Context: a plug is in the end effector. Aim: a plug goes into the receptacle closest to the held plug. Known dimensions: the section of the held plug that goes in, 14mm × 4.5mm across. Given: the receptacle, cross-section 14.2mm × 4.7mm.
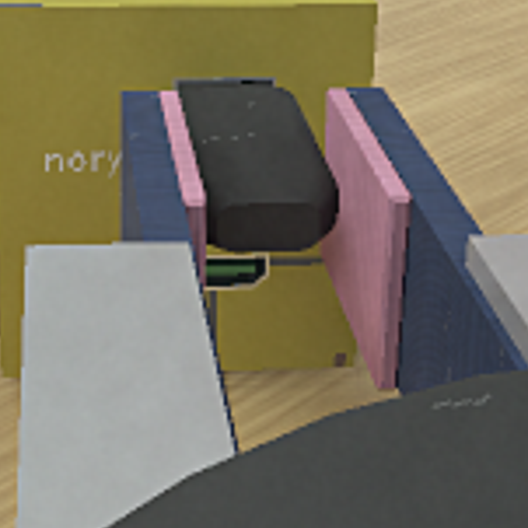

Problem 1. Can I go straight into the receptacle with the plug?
Yes. It's lined up and straight, so slide it straight in.

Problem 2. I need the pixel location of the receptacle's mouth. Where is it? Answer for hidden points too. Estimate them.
(224, 96)

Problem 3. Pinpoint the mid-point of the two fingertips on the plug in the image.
(249, 173)

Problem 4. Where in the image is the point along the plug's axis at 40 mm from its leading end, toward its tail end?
(263, 211)

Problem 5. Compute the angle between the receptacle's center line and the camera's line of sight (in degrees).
21°

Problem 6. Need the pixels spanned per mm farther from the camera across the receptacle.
6.4

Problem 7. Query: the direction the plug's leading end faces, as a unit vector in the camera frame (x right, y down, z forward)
[-0.07, -0.34, 0.94]

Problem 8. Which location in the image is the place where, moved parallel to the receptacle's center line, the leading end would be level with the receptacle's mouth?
(224, 96)

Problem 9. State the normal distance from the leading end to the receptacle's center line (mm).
0.1 mm
